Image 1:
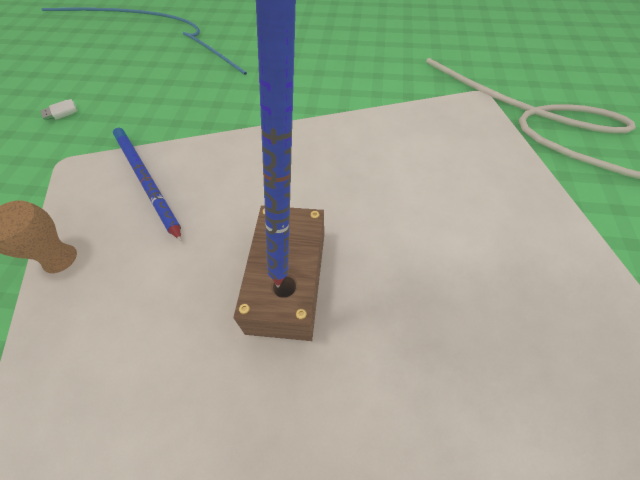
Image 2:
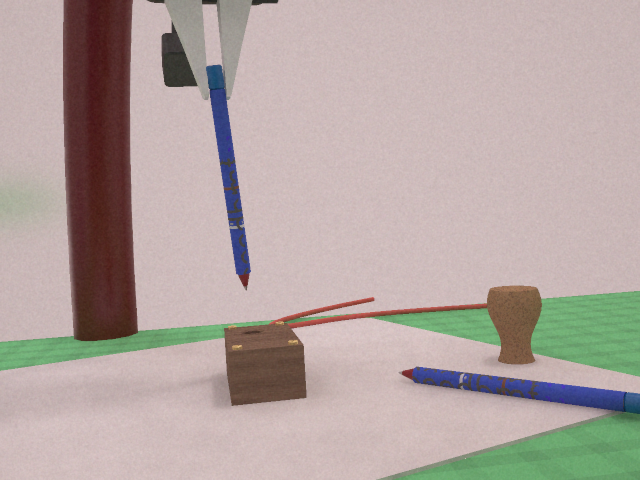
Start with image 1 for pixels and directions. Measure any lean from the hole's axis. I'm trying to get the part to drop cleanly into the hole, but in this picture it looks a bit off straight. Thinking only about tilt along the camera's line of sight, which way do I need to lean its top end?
Toward the camera

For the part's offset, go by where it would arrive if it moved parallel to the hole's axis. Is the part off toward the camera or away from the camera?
toward the camera

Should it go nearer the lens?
No

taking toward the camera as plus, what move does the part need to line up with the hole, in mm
-12 mm

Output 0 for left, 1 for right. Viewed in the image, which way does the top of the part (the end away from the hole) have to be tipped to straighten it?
0

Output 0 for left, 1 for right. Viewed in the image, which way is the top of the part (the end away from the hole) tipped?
1

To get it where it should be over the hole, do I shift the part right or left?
right
